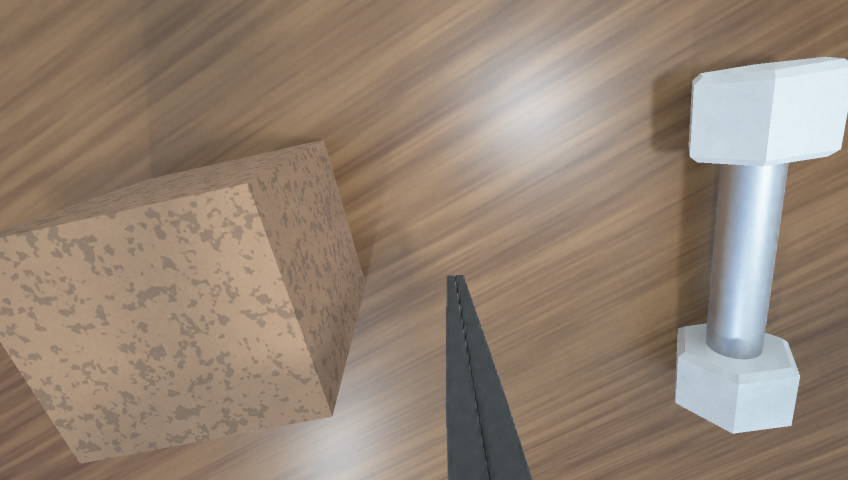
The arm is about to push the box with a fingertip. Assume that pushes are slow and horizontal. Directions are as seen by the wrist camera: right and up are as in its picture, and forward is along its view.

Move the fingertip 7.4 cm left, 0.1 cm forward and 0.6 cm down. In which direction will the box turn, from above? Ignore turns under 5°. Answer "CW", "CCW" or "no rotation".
CW

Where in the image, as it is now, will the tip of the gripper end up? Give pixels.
[267, 304]

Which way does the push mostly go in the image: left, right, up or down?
left
